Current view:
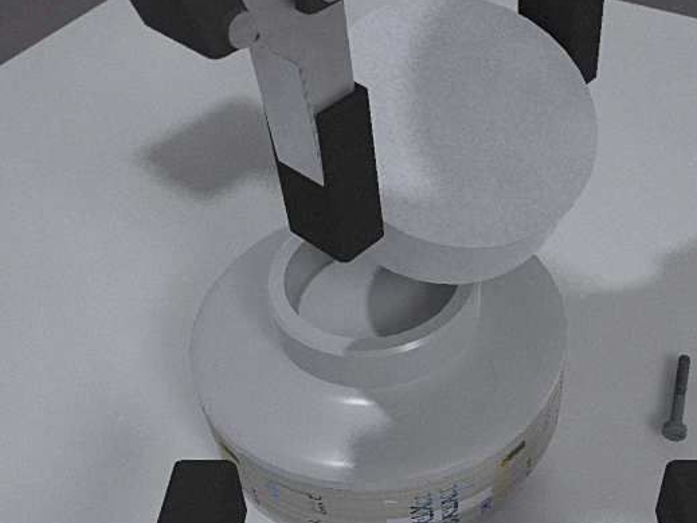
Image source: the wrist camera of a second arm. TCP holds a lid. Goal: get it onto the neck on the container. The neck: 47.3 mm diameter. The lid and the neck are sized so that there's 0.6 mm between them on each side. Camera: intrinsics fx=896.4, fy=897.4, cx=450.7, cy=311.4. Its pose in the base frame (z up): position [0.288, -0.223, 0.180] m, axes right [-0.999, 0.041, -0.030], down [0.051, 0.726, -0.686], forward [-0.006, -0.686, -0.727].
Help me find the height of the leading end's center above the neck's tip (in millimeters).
24

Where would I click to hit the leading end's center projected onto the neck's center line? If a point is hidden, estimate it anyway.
[360, 186]

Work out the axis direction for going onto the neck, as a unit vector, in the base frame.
[0.00, 0.00, -1.00]

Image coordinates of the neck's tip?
[372, 272]

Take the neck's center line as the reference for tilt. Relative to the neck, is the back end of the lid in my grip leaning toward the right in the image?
Yes

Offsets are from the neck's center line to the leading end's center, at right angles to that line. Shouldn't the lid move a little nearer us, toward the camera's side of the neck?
Yes

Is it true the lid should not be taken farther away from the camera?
Yes

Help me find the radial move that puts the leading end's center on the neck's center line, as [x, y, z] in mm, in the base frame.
[16.6, 6.4, 0.0]

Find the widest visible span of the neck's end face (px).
208

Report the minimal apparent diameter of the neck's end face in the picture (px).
143

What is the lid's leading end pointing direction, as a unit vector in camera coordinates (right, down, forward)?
[-0.19, 0.32, 0.93]

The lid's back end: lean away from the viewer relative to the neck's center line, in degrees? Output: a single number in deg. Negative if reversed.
-26

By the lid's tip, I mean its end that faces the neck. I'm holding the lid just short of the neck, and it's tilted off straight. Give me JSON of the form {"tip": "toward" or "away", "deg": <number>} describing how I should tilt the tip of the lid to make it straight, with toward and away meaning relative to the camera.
{"tip": "toward", "deg": 26}

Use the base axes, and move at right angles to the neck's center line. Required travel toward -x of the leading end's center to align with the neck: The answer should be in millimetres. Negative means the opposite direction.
-17

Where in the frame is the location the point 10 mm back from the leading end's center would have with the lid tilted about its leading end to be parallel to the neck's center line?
[440, 121]

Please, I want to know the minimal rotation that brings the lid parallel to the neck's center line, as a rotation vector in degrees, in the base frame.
[25, 12, 0]

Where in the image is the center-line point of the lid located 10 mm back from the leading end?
[451, 138]
